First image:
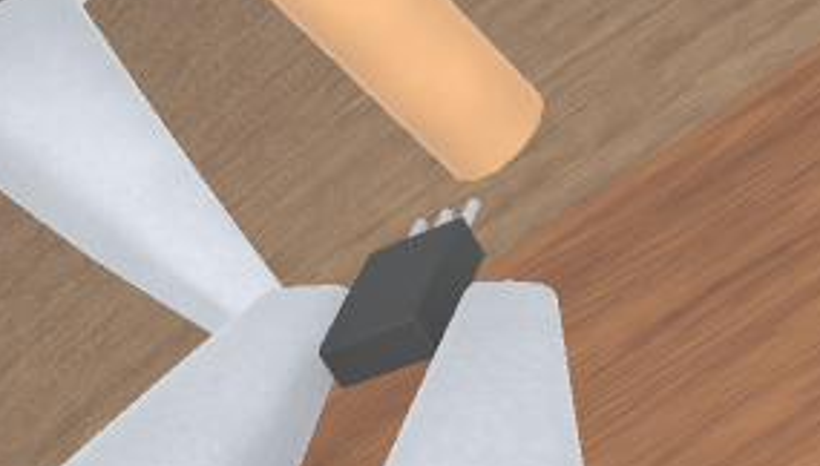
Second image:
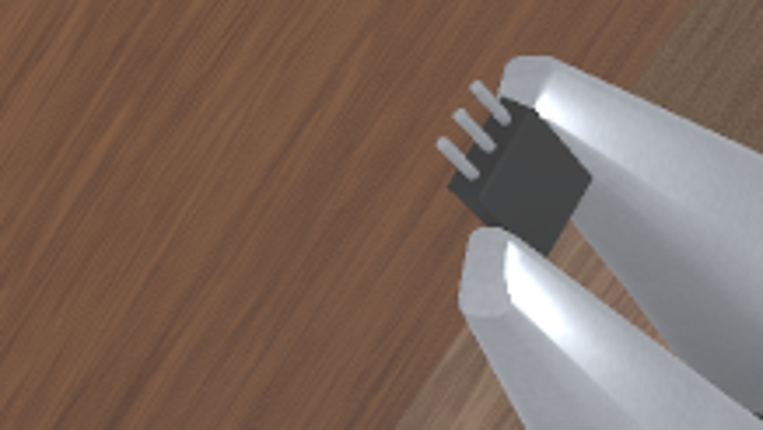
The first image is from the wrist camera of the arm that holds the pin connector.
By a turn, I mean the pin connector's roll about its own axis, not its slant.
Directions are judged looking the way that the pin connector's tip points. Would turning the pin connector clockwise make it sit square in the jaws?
yes
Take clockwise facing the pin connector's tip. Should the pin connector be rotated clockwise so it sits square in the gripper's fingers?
no
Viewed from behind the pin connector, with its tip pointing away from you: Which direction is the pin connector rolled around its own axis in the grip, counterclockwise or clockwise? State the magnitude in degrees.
counterclockwise, 20.9°
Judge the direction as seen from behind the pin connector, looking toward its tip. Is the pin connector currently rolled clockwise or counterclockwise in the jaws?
counterclockwise
